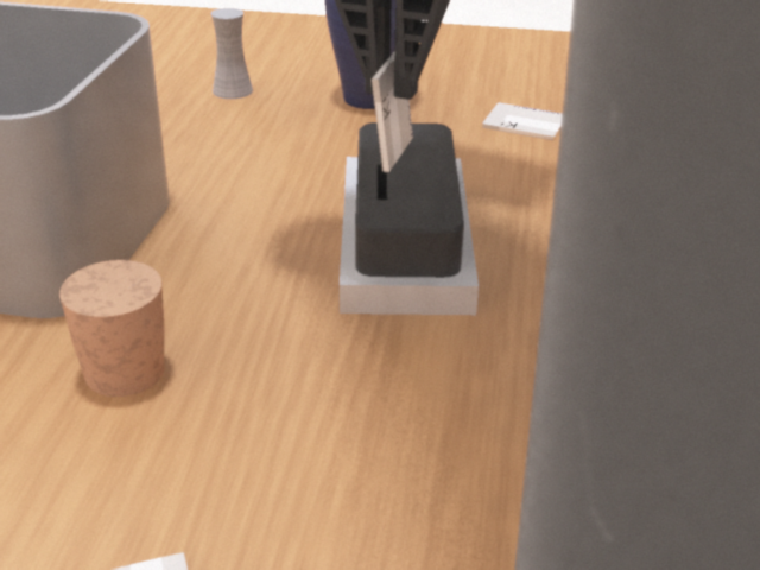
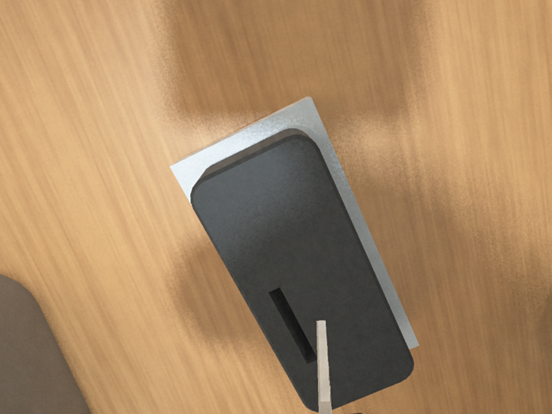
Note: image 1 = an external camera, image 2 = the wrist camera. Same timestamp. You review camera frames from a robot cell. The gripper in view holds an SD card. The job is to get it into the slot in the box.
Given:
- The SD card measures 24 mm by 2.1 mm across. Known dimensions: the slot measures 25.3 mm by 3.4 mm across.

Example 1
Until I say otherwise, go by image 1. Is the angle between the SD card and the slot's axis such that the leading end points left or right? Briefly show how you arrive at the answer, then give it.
Leading end at (398, 154)
30 mm back along its center line: (388, 68)
If it were straight, that would be at (400, 67)
The difference has a component of 12.1 px left
At about 3.21 px/mm, that's 12.1 / 3.21 = 3.8 mm
Its tail end leans asin(3.8 / 30) = 7° that way, so its leading end points right
=> Right
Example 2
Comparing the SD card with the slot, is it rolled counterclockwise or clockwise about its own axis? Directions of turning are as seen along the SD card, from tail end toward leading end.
Clockwise
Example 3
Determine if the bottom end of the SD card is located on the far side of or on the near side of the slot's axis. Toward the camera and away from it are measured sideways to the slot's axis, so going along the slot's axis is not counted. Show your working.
Image 1: leading end at (398, 154), slot at (382, 181)
Image 2: leading end at (323, 361), slot at (294, 326)
Let g be the gap along the axis, d the offset away from image 1's camera, and s the offset to the right in image 1
s ≈ 5.2 mm
In image 1 it looks 9.0 mm out along the axis: 0.88 g + 0.48 d = 9.0
In image 2 it looks 8.9 mm out along the axis: 0.55 g - 0.8 d - 0.25 s = 8.9
Solving: g = 12.5 mm, d = -4.2 mm
=> Near side
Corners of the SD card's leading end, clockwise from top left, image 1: (407, 137), (413, 137), (389, 172), (383, 171)
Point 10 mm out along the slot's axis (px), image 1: (382, 155)
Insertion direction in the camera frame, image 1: [-0.01, 0.83, 0.56]
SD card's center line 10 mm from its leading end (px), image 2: (325, 392)
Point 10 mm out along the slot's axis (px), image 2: (296, 349)
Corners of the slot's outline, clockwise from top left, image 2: (268, 292), (279, 287), (318, 359), (307, 364)
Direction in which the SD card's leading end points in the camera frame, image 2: [0.08, -0.34, 0.94]
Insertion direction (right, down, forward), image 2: [-0.03, -0.28, 0.96]
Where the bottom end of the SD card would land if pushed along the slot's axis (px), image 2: (317, 331)
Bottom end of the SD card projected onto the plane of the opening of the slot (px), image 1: (397, 187)
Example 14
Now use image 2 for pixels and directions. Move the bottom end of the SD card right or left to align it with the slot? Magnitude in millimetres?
Left, 6.1 mm
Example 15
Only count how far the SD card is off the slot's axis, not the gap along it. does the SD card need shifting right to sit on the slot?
no
